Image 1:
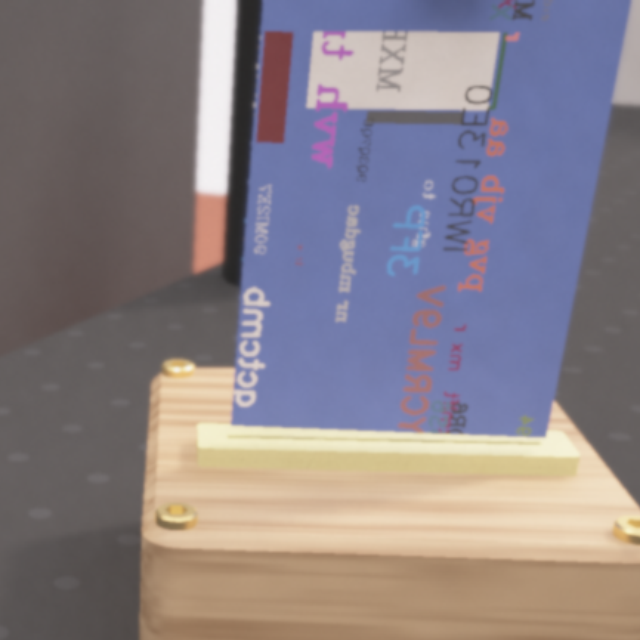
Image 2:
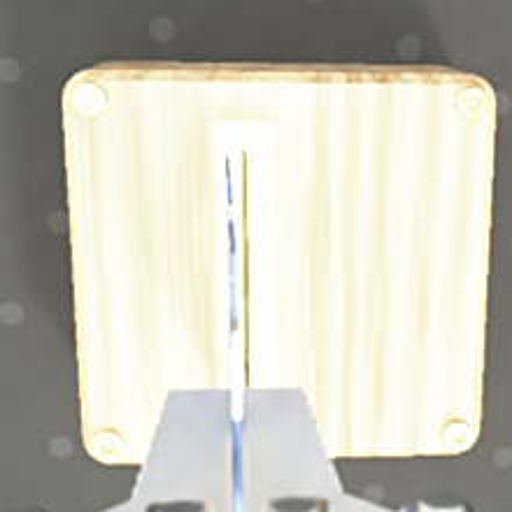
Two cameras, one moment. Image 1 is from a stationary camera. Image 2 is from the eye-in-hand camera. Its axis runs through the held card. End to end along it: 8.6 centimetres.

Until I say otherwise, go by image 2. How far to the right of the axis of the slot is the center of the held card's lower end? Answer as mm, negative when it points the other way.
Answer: -3
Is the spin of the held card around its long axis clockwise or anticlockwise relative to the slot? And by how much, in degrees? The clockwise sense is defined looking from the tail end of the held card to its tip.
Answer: 0 degrees
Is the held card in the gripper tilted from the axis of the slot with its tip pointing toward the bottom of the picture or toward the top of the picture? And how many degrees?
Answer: Up, 1 degree
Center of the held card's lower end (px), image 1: (385, 431)
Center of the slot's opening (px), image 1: (381, 439)
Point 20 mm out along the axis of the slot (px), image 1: (394, 331)
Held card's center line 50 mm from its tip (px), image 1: (426, 135)
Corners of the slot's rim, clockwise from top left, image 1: (233, 434), (533, 441), (535, 444), (233, 437)
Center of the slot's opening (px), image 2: (245, 284)
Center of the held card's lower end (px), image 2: (229, 288)
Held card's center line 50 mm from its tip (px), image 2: (233, 369)
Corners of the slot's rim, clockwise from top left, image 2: (240, 154), (247, 154), (250, 406), (244, 406)
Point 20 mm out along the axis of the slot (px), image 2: (247, 310)
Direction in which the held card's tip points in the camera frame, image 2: [-0.13, -0.31, 0.94]
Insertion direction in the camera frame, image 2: [-0.12, -0.29, 0.95]
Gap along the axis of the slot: 3 mm
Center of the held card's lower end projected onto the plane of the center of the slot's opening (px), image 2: (229, 285)
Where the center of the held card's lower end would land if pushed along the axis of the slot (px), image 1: (384, 446)
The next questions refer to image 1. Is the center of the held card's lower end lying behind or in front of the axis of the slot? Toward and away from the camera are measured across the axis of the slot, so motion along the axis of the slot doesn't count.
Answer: In front
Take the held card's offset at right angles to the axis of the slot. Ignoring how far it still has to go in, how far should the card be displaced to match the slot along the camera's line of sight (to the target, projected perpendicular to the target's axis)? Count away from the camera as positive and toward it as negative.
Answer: +3 mm
